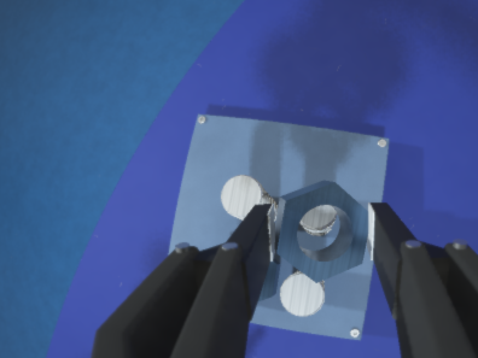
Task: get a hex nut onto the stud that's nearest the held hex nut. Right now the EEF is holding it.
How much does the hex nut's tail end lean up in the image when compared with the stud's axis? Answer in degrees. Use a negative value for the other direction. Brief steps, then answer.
Leading end at [315, 225]
20 mm back along its center line: [325, 233]
If it were straight, that would be at [314, 221]
The difference has a component of 11.8 px down in the image
At about 2.36 px/mm, that's 11.8 / 2.36 = 5.0 mm
Its tail end leans asin(5.0 / 20) = 14° that way, so its leading end points up in the image
Answer: -14

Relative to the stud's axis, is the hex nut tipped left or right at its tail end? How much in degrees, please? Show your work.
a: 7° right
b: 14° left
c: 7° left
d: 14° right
Leading end at [315, 225]
20 mm back along its center line: [325, 233]
If it were straight, that would be at [314, 221]
The difference has a component of 11.1 px right
At about 2.37 px/mm, that's 11.1 / 2.37 = 4.7 mm
Its tail end leans asin(4.7 / 20) = 14° that way, so its leading end points left
Answer: d

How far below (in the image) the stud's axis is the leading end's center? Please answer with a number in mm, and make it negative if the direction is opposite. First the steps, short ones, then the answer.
Leading end at [315, 225], stud at [316, 206]
Gap along the axis ≈ 13.6 mm
Pushed straight on, it lands at [315, 227]
Its miss has a component of 21.3 px down in the image
Scale that way ≈ 1.9 px/mm
Offset = 21.3 / 1.9 = 11.2 mm
Answer: 11.2

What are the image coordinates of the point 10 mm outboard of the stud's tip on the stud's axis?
[315, 203]

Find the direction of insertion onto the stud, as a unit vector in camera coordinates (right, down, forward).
[0.01, 0.12, 0.99]

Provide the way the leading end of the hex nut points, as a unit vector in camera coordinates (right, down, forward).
[-0.22, -0.13, 0.97]

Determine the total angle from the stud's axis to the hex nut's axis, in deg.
20°
